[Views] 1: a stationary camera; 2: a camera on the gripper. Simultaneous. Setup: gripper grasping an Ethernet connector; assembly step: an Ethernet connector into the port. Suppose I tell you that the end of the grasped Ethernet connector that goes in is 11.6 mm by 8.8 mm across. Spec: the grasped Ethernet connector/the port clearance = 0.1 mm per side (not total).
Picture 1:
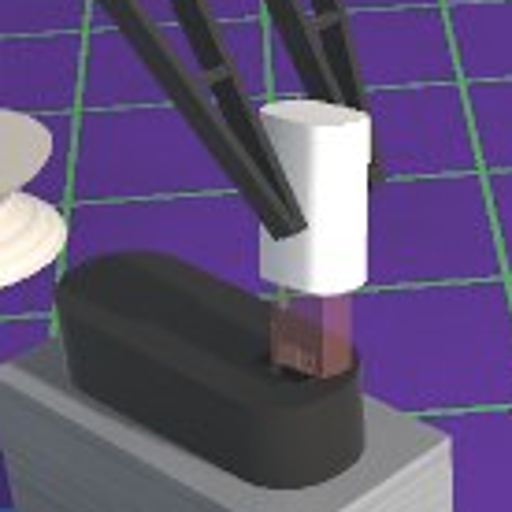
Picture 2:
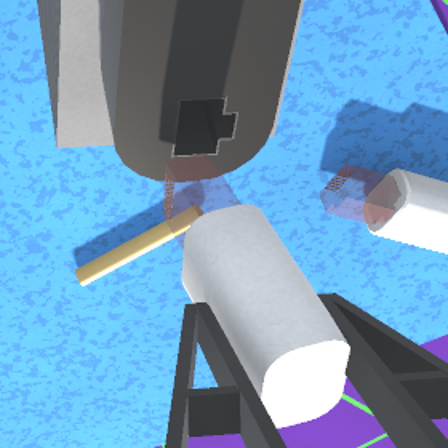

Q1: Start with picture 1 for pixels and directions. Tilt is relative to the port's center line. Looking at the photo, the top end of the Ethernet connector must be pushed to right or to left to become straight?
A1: left
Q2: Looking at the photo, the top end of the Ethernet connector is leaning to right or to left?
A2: right
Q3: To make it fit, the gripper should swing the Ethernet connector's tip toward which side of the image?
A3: Right
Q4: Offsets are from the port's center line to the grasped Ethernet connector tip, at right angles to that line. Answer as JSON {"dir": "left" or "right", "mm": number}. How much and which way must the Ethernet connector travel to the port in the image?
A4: {"dir": "left", "mm": 3.6}
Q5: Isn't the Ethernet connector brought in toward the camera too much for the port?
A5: Yes
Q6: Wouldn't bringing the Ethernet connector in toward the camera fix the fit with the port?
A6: No
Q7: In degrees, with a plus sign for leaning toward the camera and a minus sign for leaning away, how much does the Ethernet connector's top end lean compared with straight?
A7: -12°
